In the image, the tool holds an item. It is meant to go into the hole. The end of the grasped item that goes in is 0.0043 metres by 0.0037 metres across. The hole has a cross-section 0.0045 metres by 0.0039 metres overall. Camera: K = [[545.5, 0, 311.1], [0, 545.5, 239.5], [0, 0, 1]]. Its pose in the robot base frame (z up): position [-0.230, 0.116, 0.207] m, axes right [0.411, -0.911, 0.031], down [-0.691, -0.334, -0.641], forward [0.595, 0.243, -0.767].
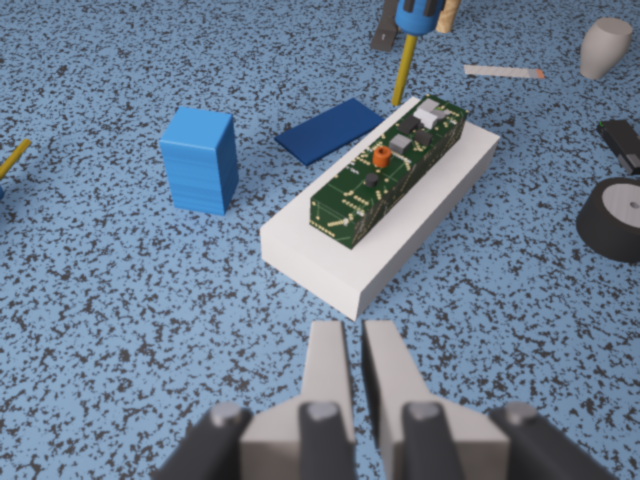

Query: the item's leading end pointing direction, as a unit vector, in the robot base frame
[0.00, 0.06, -1.00]
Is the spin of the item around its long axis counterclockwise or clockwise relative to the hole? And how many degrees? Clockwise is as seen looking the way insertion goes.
Hard to tell from this view: somewhere between 10 deg clockwise and 28 deg counterclockwise. A closer look or another angle would help.
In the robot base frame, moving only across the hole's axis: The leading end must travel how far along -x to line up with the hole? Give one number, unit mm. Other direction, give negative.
8
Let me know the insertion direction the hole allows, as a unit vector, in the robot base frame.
[0.00, 0.00, -1.00]
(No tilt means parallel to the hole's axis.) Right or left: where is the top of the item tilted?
right
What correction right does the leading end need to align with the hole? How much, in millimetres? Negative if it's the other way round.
-2
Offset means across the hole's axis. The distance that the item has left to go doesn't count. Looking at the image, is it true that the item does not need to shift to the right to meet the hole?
Yes
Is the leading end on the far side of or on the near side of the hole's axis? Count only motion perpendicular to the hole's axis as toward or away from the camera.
Far side
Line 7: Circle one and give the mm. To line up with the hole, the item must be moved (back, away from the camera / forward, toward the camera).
Forward, toward the camera, 7 mm
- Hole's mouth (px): (383, 151)
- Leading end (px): (395, 103)
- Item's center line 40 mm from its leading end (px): (417, 15)
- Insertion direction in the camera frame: [-0.03, 0.64, 0.77]
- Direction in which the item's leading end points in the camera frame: [-0.08, 0.62, 0.78]
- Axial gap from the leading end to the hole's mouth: 21 mm
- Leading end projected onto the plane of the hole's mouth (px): (388, 141)
